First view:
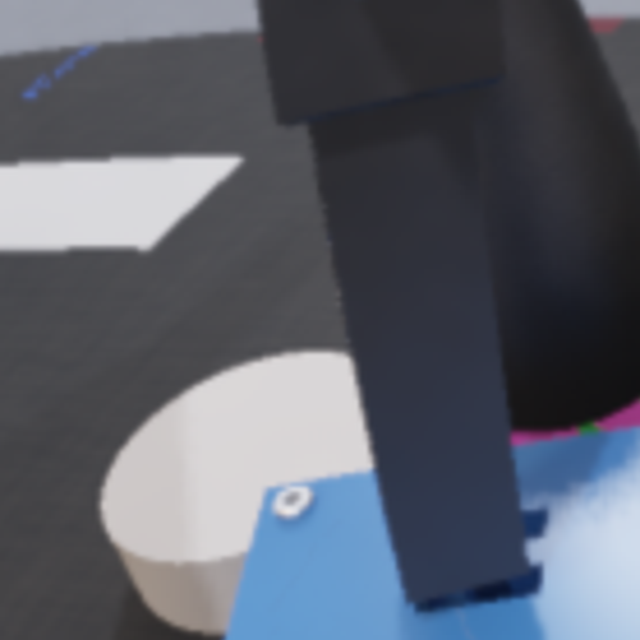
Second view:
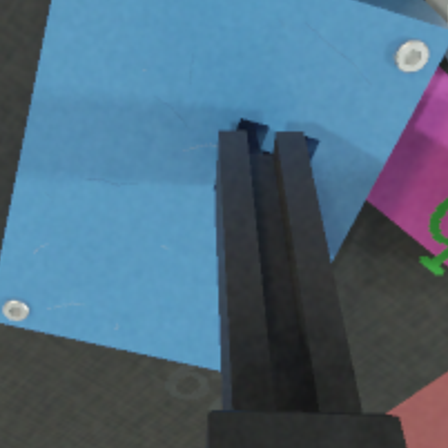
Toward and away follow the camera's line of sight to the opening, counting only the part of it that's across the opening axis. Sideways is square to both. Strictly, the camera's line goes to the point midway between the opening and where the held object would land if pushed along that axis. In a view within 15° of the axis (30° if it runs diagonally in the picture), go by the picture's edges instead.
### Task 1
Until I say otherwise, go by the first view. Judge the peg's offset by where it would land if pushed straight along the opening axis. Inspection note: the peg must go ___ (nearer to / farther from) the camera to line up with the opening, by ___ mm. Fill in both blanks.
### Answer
Farther from, 2.1 mm
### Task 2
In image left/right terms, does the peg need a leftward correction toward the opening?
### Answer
No
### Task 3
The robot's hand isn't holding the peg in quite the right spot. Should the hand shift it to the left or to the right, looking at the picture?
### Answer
It should shift it to the right.
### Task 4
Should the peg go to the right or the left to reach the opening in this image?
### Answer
The right
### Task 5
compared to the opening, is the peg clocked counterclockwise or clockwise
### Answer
counterclockwise
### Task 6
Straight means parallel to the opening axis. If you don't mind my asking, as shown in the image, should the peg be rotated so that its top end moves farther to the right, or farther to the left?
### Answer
Its top end should move 7° farther to the left.
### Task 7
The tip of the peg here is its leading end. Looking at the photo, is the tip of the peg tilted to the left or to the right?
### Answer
To the left.
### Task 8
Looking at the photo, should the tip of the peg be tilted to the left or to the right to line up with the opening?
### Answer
To the right.
